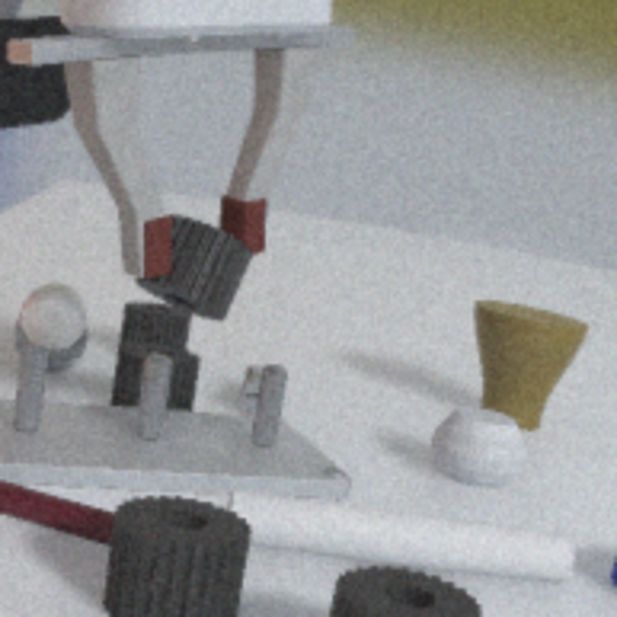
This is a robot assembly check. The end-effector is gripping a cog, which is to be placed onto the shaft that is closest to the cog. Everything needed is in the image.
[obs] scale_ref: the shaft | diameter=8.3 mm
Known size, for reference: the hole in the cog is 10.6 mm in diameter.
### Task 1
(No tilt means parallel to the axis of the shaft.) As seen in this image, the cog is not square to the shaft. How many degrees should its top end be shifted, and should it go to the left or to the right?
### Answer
15 degrees, to the left
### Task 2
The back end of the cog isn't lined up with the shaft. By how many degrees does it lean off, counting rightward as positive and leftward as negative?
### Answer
+15°
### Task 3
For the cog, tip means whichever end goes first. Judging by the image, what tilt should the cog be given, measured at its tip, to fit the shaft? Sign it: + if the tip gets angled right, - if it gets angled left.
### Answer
15°
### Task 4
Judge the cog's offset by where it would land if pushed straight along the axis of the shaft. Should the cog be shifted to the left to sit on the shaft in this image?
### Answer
Yes
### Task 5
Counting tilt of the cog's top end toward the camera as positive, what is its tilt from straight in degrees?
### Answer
-19°
